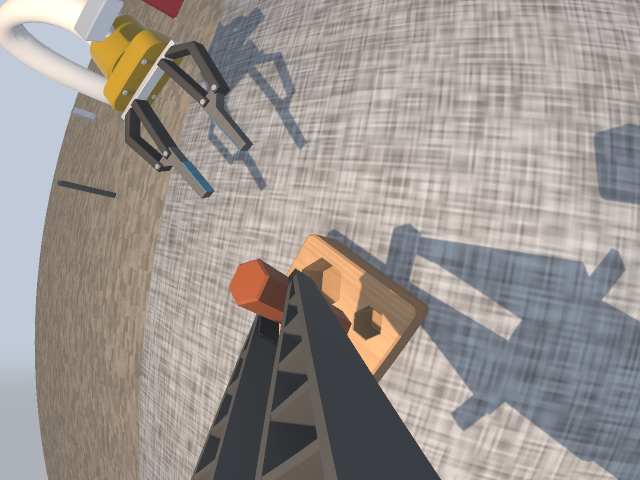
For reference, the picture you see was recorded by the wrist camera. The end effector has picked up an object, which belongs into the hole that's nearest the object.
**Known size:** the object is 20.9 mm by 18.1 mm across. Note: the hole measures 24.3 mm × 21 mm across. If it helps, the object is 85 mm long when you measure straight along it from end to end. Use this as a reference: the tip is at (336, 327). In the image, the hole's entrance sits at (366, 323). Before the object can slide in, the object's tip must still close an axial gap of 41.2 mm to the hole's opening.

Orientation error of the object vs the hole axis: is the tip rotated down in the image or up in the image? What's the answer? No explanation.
down
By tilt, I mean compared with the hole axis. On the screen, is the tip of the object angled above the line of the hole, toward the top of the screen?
No
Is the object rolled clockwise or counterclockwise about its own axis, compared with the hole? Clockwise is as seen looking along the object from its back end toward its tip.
clockwise
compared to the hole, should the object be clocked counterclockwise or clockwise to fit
counterclockwise
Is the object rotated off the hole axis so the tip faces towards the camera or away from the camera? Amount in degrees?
8° away
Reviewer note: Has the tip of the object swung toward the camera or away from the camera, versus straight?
The tip has swung 8° away from the camera.
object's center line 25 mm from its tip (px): (316, 317)
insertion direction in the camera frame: [0.54, 0.13, 0.83]
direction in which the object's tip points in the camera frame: [0.46, 0.42, 0.78]
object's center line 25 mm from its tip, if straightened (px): (312, 331)
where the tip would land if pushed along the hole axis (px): (366, 322)
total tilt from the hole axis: 18°
